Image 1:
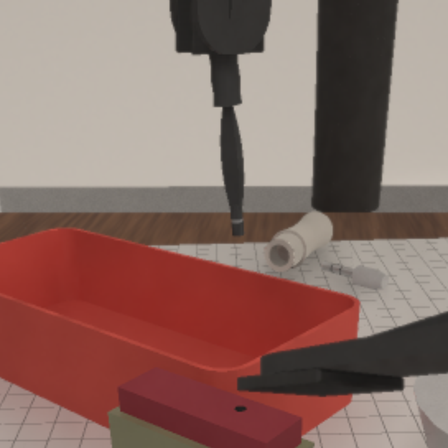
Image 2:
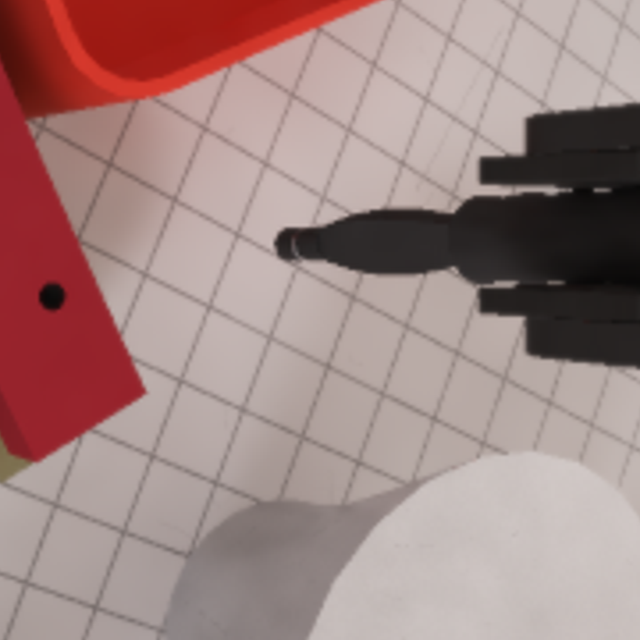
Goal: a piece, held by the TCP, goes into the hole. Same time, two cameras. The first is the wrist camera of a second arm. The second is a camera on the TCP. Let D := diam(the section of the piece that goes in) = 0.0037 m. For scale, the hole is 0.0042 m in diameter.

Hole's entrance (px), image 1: [240, 408]
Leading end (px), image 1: [238, 234]
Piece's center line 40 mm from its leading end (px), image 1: [226, 91]
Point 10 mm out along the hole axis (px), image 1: [240, 382]
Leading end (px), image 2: [288, 244]
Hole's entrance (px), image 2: [52, 296]
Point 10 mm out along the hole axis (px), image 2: [82, 298]
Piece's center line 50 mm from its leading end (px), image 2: [579, 237]
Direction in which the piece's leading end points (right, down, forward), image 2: [-0.56, 0.02, 0.83]
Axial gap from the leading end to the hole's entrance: 56 mm
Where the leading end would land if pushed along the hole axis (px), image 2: [73, 243]
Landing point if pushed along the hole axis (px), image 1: [239, 397]

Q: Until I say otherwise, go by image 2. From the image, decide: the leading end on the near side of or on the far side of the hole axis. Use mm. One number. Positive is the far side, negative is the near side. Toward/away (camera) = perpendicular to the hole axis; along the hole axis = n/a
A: 3

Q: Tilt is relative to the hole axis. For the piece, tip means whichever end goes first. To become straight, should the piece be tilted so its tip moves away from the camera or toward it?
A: It should be tilted so its tip moves toward the camera.

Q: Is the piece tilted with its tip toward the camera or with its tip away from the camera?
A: It's tilted 4.5° with its tip away from the camera.

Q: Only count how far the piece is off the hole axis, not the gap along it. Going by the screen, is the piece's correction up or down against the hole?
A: The correction is down on the screen.
